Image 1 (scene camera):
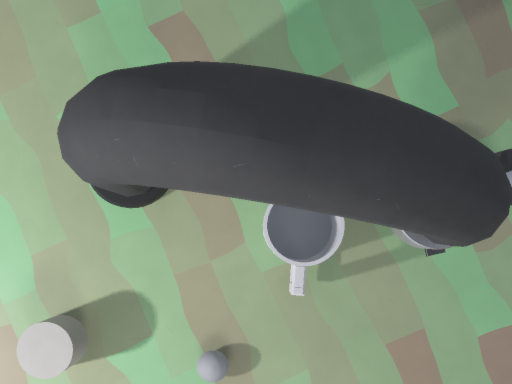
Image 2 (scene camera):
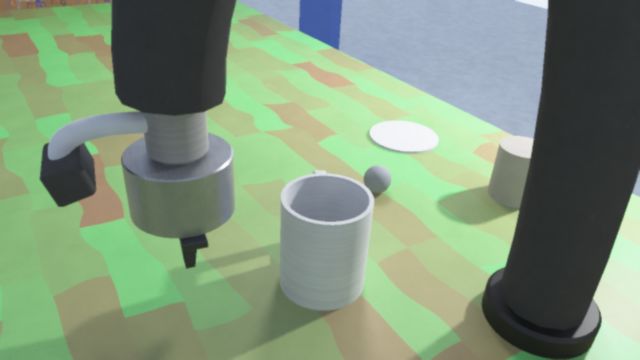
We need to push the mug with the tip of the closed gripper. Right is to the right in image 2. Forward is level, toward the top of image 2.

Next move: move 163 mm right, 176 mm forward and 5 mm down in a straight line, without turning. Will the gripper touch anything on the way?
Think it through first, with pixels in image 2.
Path of the gripper's tip: [189, 264] to [376, 166]
Height above the table: 42 mm to 37 mm
After 73 mm, the body of the gripper hits the mug at [285, 207].
Answer: Yes.
